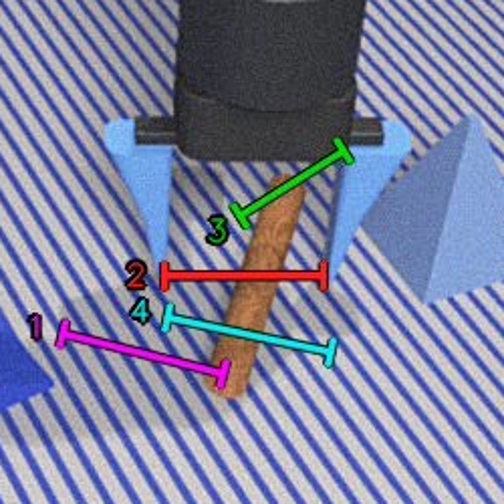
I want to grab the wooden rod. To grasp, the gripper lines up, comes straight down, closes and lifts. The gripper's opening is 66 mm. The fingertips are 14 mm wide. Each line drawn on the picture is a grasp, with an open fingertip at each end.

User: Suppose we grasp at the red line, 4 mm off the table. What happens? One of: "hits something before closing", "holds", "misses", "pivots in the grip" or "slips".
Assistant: holds
